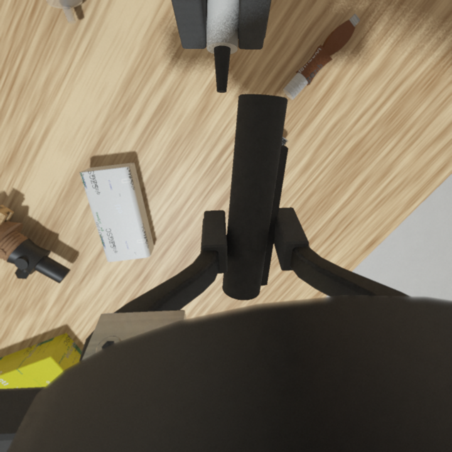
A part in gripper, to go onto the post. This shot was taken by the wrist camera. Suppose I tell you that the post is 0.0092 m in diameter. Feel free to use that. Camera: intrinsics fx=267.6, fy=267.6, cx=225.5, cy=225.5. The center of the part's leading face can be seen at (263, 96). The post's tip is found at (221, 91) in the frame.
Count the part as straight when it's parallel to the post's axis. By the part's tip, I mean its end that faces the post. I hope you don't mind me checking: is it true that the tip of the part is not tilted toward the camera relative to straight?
No

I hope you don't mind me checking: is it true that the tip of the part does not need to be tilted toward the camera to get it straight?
Yes

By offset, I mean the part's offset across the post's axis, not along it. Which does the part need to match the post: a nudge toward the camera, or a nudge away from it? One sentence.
It needs a nudge away from the camera.
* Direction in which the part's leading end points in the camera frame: [0.08, -0.93, -0.36]

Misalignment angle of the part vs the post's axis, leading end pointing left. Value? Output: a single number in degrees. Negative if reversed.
-4

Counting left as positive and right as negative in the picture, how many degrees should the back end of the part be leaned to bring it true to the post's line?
-4°

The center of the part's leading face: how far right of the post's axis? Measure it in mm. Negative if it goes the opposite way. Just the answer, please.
11

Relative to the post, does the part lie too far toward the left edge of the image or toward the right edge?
It lies too far toward the right edge.
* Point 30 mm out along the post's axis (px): (220, 199)
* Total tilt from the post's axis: 8 degrees
